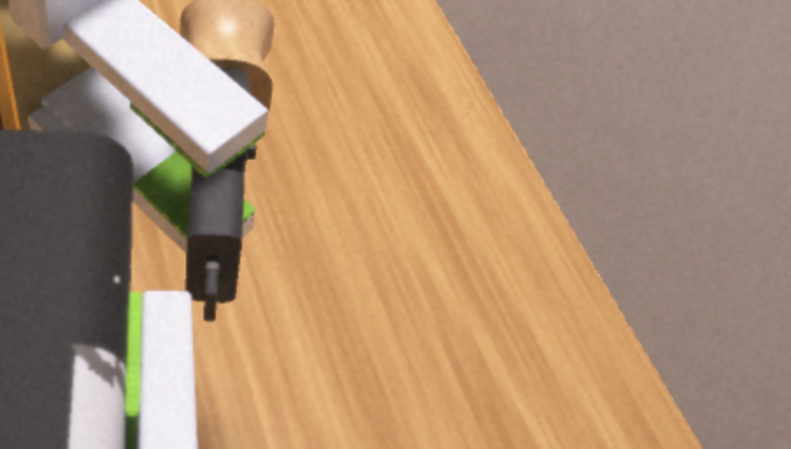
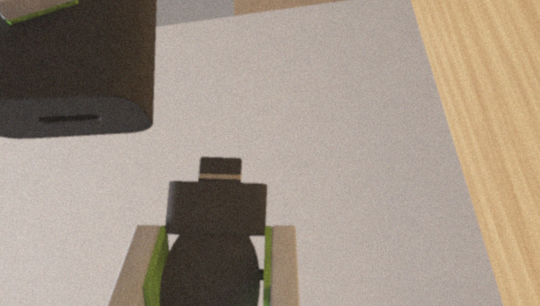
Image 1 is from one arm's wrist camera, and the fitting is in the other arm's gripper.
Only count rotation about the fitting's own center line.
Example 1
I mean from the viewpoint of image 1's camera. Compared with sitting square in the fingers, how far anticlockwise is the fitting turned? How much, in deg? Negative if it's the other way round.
0
